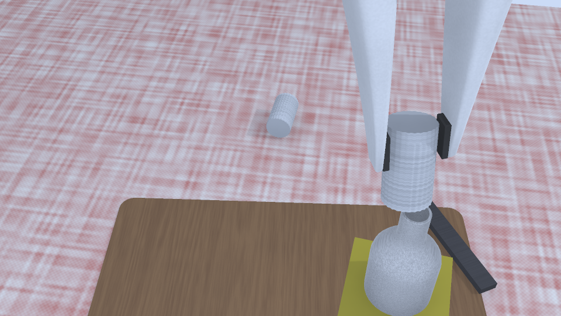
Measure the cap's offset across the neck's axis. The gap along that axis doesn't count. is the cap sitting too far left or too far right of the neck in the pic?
too far left

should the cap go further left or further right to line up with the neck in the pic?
further right

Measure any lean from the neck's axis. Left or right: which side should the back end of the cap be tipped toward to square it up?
Right

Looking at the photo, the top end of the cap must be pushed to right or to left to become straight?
right

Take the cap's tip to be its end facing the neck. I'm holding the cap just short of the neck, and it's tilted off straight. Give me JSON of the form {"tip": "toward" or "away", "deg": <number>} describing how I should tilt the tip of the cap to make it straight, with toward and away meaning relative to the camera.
{"tip": "away", "deg": 14.6}

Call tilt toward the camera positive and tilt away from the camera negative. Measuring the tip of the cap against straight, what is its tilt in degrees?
+14.6°

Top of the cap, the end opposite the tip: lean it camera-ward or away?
Camera-ward

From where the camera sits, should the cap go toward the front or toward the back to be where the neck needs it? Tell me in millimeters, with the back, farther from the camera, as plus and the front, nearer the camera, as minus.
-0.9 mm
